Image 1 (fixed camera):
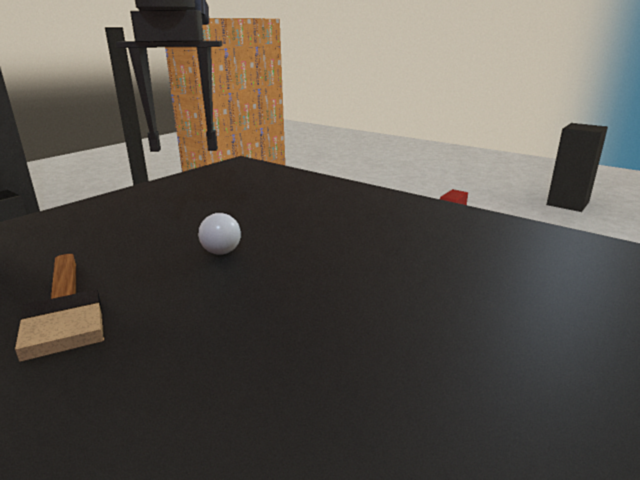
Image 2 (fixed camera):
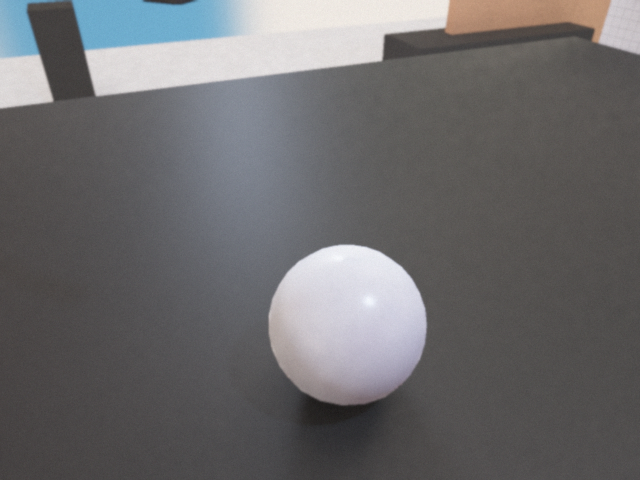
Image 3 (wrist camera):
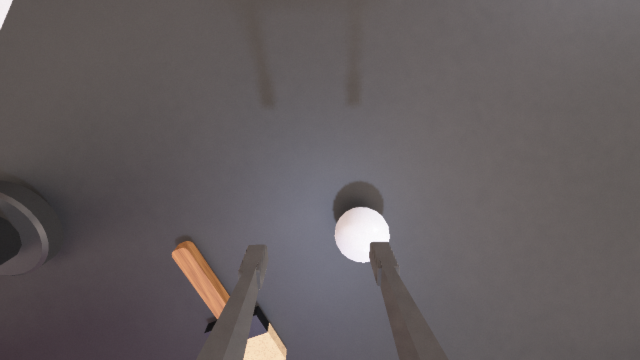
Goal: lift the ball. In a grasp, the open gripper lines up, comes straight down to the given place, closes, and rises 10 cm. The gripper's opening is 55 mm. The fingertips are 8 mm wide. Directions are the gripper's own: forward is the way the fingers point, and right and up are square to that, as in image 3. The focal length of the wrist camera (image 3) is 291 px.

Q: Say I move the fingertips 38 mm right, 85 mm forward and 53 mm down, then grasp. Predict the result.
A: It's held firmly, and lifts cleanly.

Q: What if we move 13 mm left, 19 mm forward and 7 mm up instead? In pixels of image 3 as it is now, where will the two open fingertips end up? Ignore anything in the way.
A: (250, 225) and (342, 223)

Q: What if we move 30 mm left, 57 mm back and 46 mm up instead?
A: (128, 238) and (309, 233)

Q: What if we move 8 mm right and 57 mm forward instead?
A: (290, 206) and (366, 204)

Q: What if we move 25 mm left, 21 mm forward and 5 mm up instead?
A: (231, 227) and (322, 224)
